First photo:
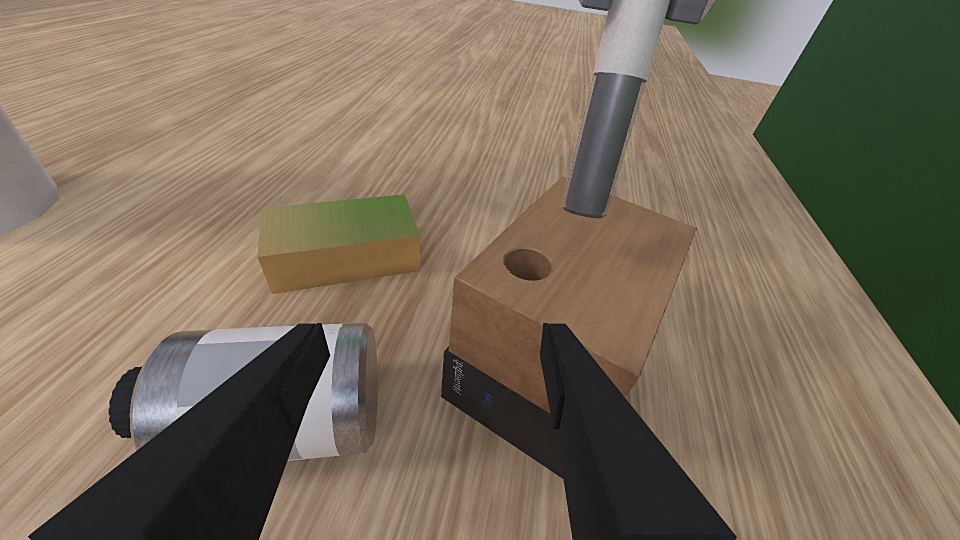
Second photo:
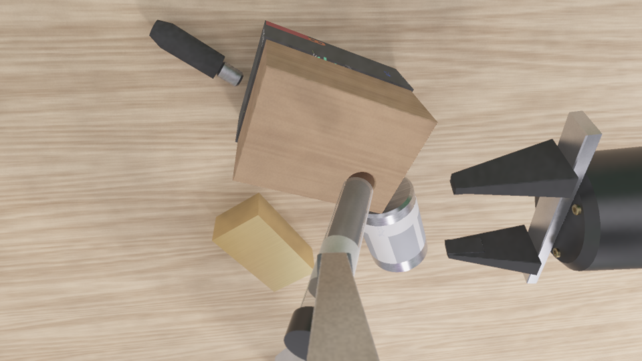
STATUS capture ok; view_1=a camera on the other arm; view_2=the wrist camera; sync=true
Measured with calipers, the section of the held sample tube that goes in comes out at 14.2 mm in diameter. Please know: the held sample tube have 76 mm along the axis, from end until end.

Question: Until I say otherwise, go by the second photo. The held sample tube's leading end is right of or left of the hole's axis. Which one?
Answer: Left
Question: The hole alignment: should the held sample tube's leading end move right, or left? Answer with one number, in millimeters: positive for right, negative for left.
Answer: 2
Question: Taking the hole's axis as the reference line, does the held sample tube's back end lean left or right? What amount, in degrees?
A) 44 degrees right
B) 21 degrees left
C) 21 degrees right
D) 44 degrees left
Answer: B
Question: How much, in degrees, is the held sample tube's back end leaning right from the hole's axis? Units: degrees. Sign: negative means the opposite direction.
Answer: -21
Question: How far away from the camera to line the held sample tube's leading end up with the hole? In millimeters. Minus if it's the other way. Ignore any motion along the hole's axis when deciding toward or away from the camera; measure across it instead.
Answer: 14
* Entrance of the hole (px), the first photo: [528, 262]
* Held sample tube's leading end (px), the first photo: [583, 212]
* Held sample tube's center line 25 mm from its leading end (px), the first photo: [606, 126]
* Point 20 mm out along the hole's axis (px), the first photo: [540, 213]
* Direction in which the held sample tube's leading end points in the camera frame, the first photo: [-0.16, 0.91, 0.37]
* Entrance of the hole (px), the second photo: [360, 184]
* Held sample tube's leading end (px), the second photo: [357, 188]
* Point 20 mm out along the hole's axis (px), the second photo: [369, 210]
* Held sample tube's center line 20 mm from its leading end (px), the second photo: [349, 217]
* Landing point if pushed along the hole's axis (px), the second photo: [349, 165]
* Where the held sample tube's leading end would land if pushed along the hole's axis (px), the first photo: [567, 259]
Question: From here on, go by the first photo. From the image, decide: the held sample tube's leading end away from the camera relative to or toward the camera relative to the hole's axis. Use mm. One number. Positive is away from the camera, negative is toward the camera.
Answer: 7
